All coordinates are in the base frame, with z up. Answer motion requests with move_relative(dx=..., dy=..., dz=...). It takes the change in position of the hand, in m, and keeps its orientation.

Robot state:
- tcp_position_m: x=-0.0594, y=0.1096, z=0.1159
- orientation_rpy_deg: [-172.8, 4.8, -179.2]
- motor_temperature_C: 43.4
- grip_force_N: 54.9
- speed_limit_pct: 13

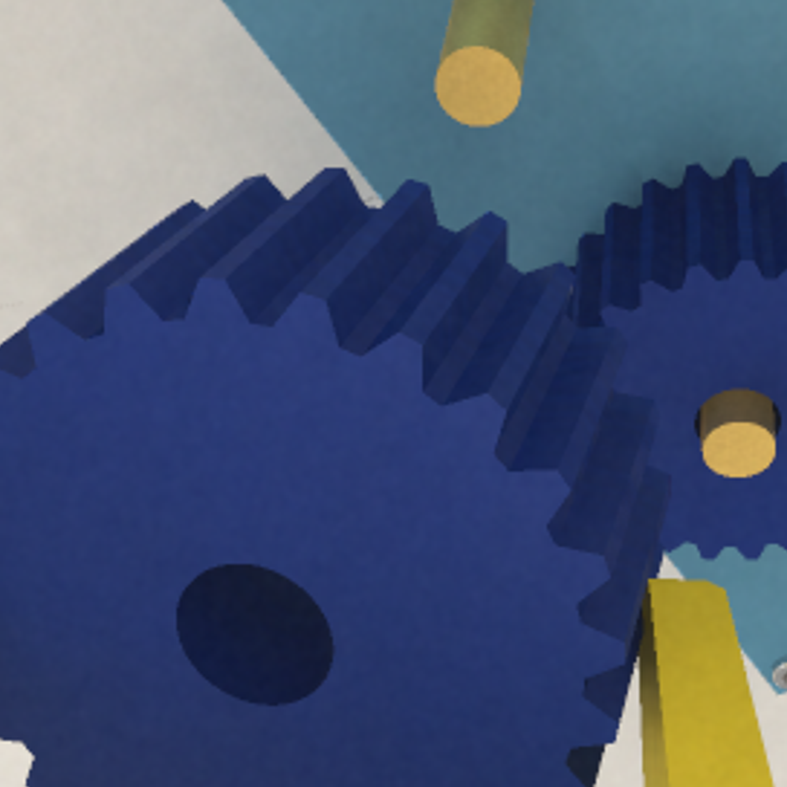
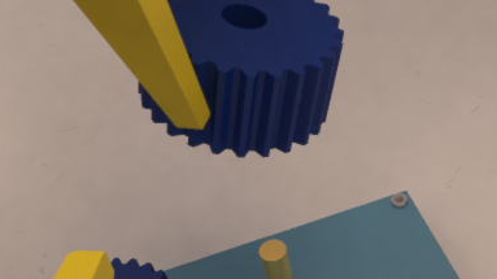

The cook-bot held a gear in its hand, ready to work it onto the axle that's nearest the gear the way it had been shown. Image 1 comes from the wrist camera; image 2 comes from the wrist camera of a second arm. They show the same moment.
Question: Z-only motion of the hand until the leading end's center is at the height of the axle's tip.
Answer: move_relative(dx=0.0000, dy=0.0000, dz=-0.0606)
